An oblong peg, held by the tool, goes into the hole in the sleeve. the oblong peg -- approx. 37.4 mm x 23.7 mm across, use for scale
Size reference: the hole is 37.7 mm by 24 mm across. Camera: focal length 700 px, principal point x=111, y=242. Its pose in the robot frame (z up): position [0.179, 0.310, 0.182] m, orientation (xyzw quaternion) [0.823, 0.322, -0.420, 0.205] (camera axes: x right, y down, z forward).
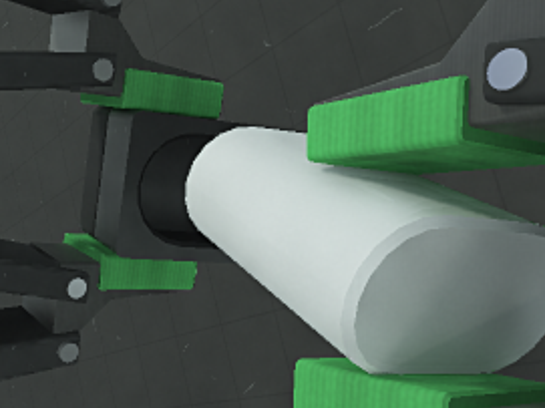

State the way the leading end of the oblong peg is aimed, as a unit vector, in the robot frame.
[-0.88, -0.38, -0.28]

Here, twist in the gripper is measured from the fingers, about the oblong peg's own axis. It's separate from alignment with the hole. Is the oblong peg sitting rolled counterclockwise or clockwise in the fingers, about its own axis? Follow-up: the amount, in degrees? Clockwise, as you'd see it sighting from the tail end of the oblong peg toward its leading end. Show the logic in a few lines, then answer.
Across its leading end, its midline runs from x=255, y=236 to x=281, y=135
Square in the fingers, that would run from x=255, y=236 to x=281, y=135
So it's rolled about 0°
So: 0°

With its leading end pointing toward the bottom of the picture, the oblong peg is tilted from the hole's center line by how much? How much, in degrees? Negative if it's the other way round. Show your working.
Leading end at x=268, y=187
50 mm back along its center line: x=446, y=293
If it were straight, that would be at x=464, y=241
The difference has a component of 55.0 px toward the bottom of the picture
At about 7.34 px/mm, that's 55.0 / 7.34 = 7.5 mm
Its tail end leans asin(7.5 / 50) = 9° that way, so its leading end points toward the top of the picture
So: -9

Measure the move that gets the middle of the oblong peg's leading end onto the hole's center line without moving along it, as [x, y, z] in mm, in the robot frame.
[2.3, -3.8, 0.4]

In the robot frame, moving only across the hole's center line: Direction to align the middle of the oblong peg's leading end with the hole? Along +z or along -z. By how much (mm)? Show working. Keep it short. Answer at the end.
Move toward the bottom of the picture ≈ 4.4 mm, along [0.47, -0.85, 0.23]
Move to the far side ≈ 0.7 mm, along [0.34, -0.07, -0.94]
z: 4.4 × 0.23 + 0.7 × -0.94 = 0.4 mm
So: +z, 0.4 mm

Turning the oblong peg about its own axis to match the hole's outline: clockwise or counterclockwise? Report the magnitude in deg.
0°

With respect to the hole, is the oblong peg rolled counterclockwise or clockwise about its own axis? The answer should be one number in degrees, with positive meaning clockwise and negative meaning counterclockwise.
0

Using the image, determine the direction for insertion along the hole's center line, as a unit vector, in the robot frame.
[-0.81, -0.52, -0.26]

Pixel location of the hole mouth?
x=217, y=193

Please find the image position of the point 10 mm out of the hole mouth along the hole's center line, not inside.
x=239, y=200

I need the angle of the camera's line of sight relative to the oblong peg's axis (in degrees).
35°

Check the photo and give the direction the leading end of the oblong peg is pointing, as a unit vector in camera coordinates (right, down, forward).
[-0.30, -0.36, 0.88]

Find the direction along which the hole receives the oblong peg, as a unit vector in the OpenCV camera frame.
[-0.33, -0.22, 0.92]

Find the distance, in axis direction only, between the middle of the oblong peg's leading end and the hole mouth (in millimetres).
20.1 mm

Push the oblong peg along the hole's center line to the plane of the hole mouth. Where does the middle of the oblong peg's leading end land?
x=221, y=174
